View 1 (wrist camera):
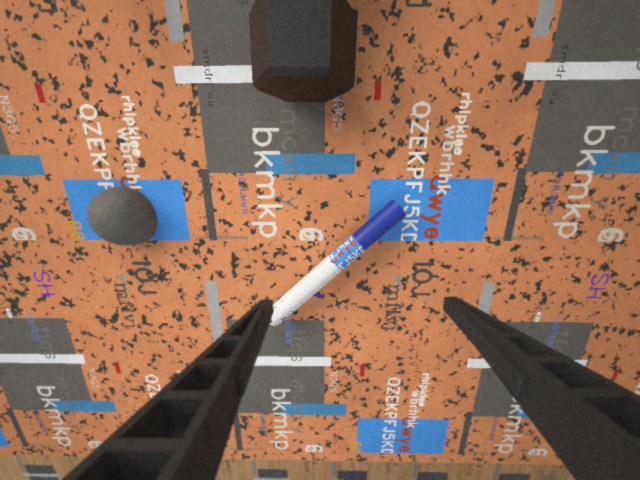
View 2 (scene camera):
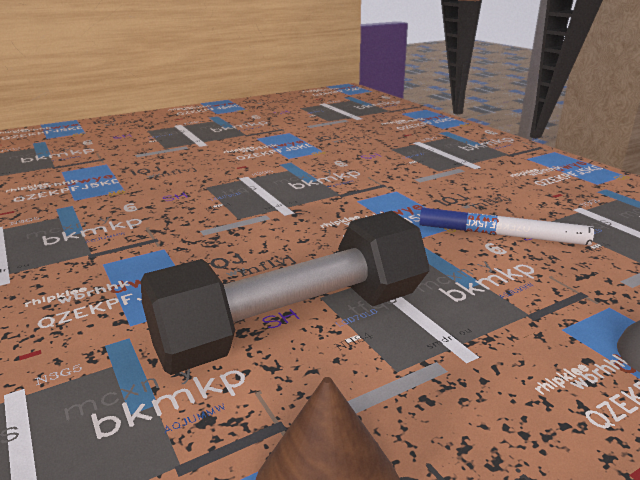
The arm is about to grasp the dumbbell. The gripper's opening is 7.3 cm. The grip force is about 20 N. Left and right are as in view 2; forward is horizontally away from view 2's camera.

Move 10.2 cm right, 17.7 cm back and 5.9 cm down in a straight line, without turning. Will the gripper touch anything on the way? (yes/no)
no
